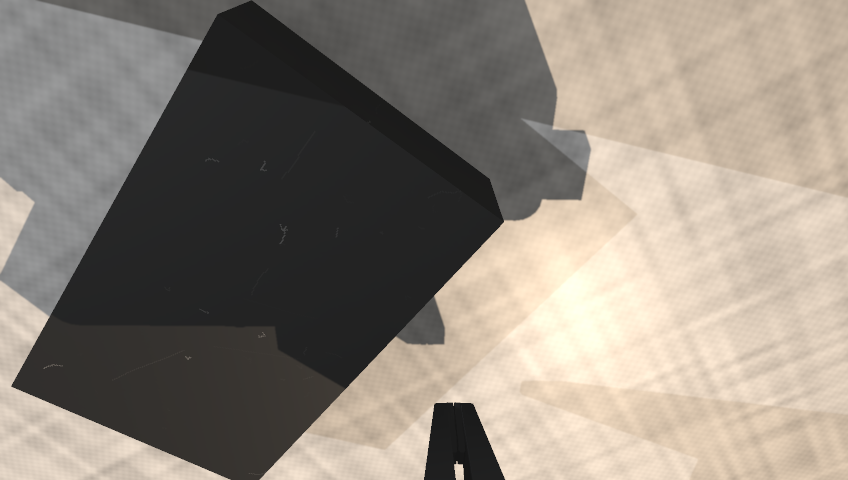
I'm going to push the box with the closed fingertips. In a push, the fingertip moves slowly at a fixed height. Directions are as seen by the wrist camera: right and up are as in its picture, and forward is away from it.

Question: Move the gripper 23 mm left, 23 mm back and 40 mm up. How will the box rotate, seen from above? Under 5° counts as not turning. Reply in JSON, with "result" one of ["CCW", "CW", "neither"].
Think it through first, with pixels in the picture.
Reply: The push goes from [452, 408] to [343, 241].
In the picture, it goes mostly up.
The center of mass is at [251, 282]. Projected to the push's height, it's at [246, 293].
The push's line passes right of the center of mass.
Pushing up, right of the center of mass, turns it counterclockwise.
Answer: {"result": "CCW"}
